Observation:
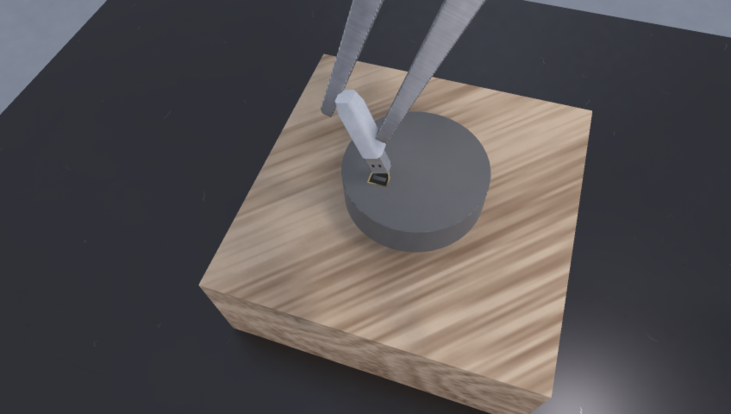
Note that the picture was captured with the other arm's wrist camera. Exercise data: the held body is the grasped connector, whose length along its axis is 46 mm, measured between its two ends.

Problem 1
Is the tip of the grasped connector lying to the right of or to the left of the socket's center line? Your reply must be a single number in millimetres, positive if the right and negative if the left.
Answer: 1.7

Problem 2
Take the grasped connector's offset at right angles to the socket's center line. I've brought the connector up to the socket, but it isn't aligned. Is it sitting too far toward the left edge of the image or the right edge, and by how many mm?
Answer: The right edge, 1.7 mm

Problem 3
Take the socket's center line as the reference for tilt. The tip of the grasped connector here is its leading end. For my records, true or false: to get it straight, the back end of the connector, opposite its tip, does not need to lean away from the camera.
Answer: True

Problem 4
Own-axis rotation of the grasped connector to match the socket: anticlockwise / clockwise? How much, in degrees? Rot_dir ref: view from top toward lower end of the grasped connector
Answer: 0 deg

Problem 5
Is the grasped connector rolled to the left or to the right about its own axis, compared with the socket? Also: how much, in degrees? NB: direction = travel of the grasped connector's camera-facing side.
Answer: 0 deg

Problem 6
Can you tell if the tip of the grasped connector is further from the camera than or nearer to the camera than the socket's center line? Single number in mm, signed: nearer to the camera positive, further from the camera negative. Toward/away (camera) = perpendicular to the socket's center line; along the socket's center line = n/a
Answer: -0.2

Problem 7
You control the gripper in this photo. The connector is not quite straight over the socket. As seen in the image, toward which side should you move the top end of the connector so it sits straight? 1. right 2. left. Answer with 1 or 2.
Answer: 1

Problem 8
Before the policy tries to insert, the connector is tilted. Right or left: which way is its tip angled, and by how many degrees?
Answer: Right, 19 degrees
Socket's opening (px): [379, 177]
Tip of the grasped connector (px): [383, 167]
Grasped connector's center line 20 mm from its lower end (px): [367, 139]
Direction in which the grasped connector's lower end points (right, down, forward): [0.36, 0.58, 0.73]
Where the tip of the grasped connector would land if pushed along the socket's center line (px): [383, 177]
